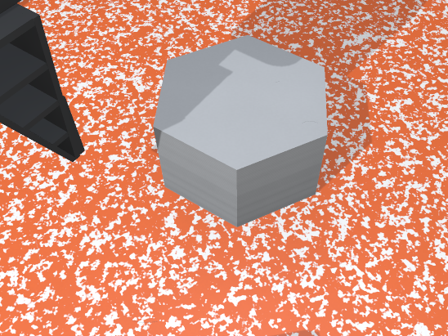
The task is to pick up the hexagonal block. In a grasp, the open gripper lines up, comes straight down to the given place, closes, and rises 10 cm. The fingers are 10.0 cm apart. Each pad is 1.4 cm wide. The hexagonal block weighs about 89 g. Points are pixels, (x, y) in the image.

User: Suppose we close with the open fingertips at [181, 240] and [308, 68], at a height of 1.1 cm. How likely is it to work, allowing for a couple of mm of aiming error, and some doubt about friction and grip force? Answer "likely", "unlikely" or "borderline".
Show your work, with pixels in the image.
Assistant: Way in: clear.
The fingers overlap it by 2.3 cm from their tips.
Width at the pads: 5.8 cm
Once gripped, the pads press on it head-on.
Weight: about 89 g
Center of mass: [242, 128], 0.4 cm horizontally from the middle of where it's gripped
The pads can hold that.
Answer: likely
